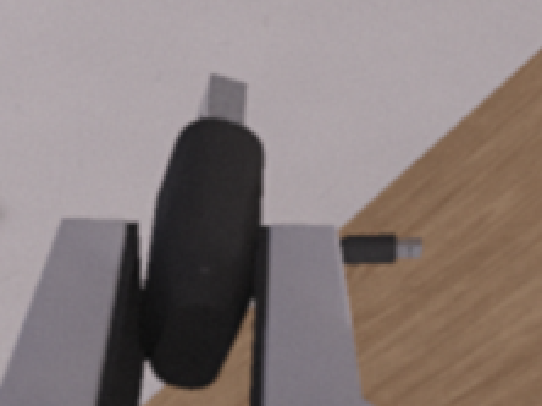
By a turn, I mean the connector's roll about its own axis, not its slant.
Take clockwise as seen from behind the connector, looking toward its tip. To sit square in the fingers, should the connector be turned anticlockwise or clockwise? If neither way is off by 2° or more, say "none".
Anticlockwise
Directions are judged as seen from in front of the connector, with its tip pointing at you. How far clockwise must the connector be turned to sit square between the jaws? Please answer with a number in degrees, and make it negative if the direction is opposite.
17
